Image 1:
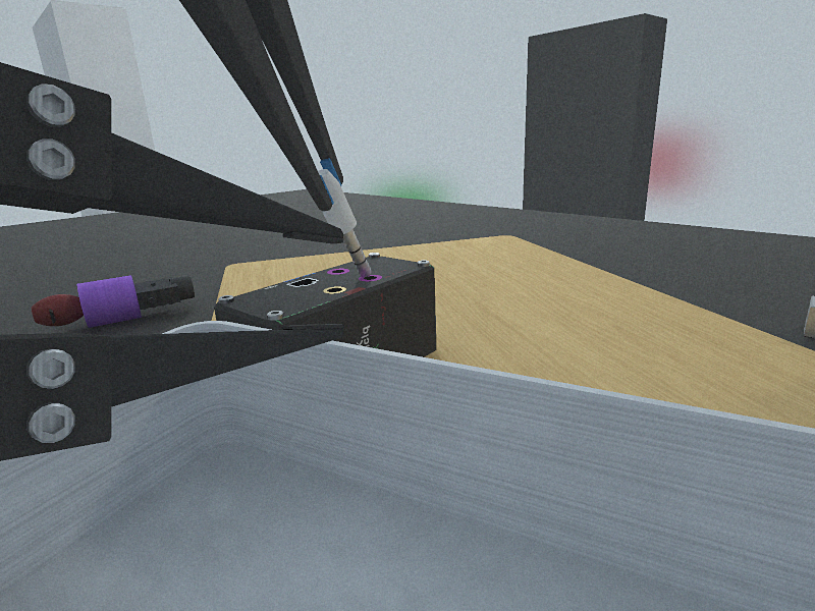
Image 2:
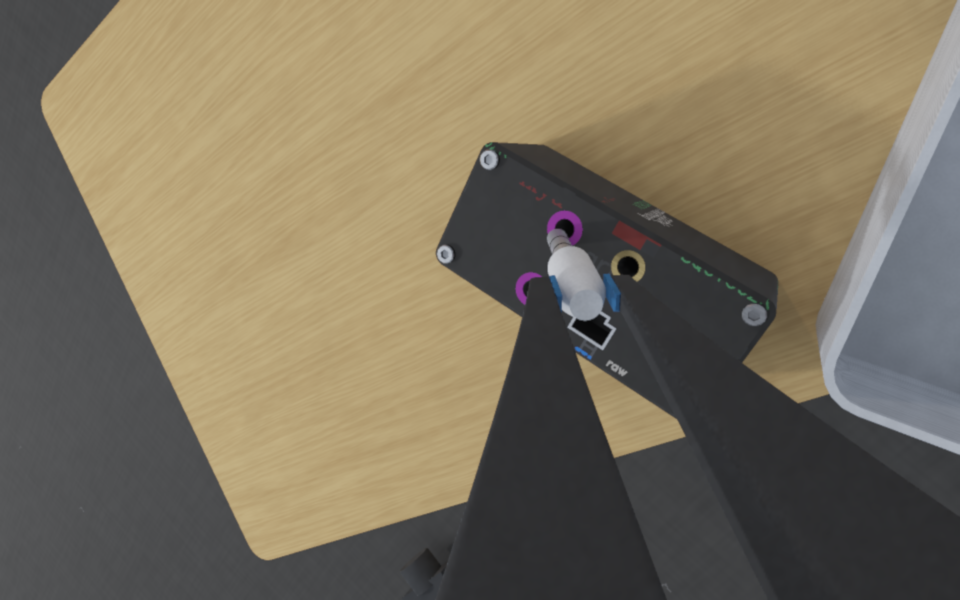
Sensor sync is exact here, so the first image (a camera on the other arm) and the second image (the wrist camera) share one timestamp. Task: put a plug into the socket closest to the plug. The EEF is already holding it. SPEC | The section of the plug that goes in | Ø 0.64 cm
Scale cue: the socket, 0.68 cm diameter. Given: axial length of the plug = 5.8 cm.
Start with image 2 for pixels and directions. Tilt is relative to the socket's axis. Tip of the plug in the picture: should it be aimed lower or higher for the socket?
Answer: lower
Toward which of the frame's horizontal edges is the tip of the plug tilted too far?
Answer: Toward the top edge
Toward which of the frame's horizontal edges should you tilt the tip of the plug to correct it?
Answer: Toward the bottom edge
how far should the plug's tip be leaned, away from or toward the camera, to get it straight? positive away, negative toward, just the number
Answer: -21.6°
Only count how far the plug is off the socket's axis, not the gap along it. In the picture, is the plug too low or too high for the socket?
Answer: It's too low in the picture.
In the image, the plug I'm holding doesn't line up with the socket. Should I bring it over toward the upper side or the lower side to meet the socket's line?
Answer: upper
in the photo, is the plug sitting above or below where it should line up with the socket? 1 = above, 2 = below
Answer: 2
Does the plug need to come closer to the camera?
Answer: Yes.
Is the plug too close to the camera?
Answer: No.
